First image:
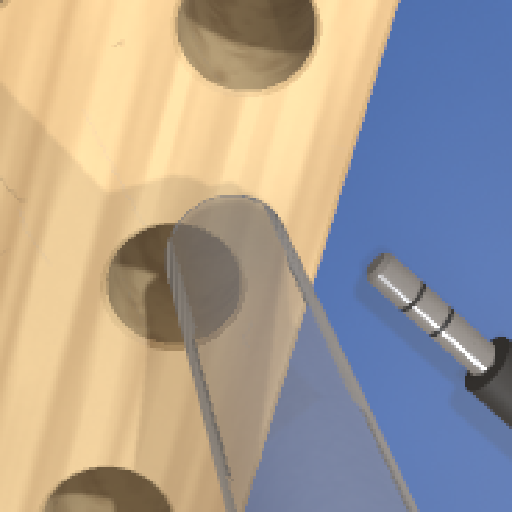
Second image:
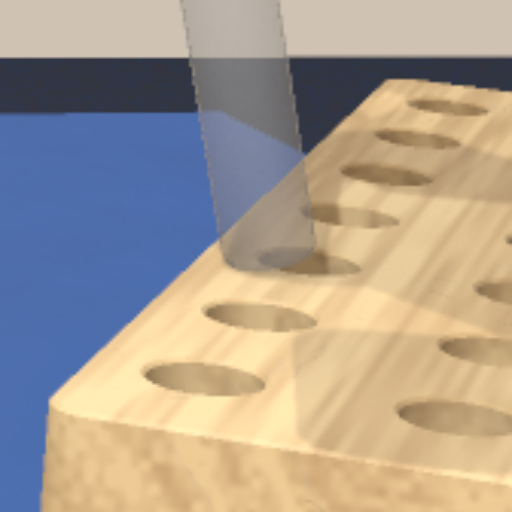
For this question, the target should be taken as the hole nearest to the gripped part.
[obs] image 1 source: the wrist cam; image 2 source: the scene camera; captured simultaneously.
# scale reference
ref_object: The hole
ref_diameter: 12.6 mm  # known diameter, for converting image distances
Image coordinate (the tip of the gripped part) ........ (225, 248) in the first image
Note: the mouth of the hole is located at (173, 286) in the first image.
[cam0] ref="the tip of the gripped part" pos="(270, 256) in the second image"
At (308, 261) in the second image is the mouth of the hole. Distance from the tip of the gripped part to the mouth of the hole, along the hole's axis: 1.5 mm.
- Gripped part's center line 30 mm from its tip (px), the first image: (284, 413)
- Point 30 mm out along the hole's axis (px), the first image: (116, 502)
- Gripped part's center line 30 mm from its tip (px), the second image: (232, 15)
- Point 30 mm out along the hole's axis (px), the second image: (333, 17)
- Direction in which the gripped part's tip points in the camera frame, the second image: [0.16, 0.94, 0.31]
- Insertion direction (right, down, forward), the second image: [-0.08, 0.97, 0.23]
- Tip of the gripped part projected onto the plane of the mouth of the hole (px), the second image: (269, 267)
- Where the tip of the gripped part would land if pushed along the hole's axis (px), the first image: (227, 240)
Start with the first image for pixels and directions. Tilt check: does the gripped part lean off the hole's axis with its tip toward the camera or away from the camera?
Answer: Away
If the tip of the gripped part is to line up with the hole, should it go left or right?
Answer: Left
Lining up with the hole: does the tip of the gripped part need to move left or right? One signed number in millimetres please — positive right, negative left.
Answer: -3.9
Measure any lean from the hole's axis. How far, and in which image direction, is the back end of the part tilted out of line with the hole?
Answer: 13° to the right
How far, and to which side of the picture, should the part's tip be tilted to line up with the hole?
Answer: 13° to the right
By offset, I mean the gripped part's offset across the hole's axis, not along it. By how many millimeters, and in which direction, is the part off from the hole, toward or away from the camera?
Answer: 5.7 mm toward the camera
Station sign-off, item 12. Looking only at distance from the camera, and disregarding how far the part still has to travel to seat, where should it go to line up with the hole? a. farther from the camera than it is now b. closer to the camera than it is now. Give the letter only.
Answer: a
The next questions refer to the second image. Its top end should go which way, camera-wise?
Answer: Away from the camera.
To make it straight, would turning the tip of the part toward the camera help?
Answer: Yes
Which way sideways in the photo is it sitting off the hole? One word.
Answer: left
